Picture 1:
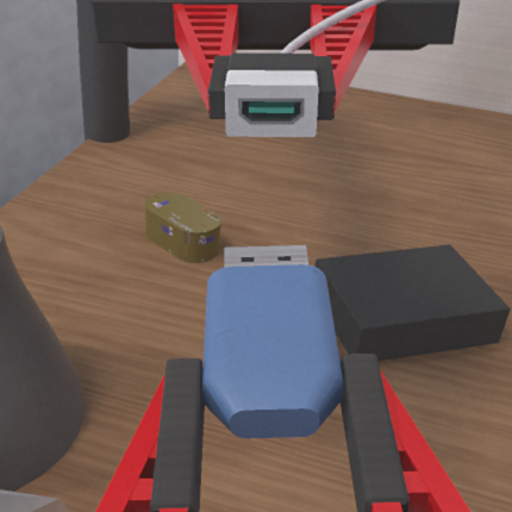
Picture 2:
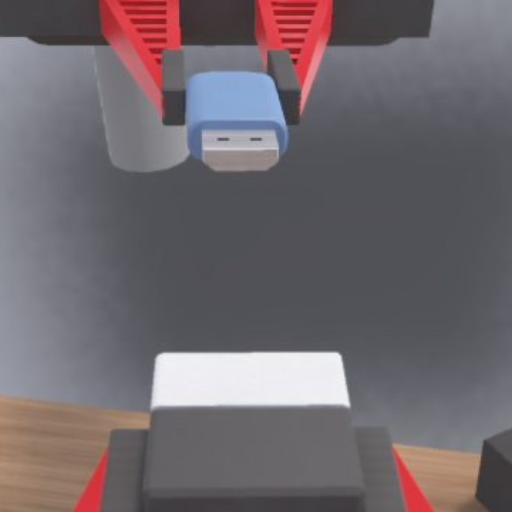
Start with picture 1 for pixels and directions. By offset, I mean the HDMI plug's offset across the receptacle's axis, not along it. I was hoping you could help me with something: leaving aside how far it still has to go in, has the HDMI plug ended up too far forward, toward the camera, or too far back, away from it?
forward

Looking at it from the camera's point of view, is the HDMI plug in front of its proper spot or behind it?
front

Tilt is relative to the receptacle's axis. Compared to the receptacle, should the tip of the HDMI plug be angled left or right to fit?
Right.

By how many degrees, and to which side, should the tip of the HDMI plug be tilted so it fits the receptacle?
3° to the right

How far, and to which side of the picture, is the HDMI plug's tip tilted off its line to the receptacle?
3° to the left
